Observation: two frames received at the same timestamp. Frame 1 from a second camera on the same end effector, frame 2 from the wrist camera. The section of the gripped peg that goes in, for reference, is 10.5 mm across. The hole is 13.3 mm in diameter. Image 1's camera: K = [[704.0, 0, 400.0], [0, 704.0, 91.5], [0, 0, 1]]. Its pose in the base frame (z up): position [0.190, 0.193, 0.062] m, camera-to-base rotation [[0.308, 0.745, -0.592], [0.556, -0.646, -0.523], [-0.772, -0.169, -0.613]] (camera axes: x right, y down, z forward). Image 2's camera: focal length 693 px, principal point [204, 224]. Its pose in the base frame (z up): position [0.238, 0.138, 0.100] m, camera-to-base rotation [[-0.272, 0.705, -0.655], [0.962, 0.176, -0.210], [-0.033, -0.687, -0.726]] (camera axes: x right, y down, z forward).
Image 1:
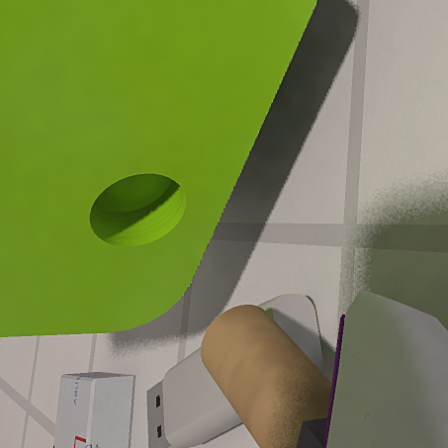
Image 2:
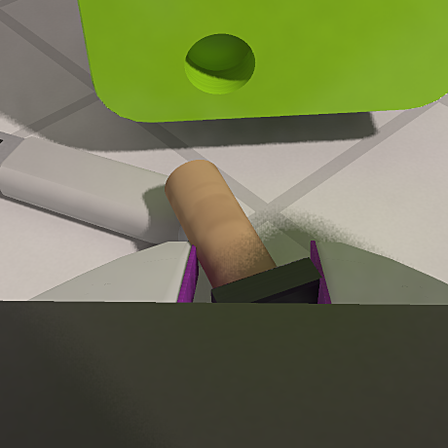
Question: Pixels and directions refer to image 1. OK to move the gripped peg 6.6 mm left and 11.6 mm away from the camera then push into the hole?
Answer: No. That move goes the wrong way. Tilt the gripped peg's tail end 9° left and 16° away from the camera, pivoting on its leading end. Move the gripped peg 6.6 mm left and 11.6 mm toward the camera. Then push it straight in.
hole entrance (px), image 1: [139, 210]
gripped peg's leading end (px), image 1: [237, 340]
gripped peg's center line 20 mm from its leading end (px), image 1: [305, 425]
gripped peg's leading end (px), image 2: [192, 183]
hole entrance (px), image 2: [220, 65]
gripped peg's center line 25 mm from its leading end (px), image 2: [247, 282]
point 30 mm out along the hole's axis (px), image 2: [230, 173]
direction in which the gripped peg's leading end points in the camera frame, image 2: [-0.36, -0.66, 0.66]
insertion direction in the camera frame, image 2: [-0.04, -0.72, 0.69]
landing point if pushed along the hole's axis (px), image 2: [189, 117]
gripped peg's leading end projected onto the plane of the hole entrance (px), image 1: [201, 247]
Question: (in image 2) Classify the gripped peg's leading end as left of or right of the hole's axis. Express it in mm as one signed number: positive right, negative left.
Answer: -6.5
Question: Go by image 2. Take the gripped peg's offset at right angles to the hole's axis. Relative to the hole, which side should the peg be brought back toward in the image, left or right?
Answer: Right
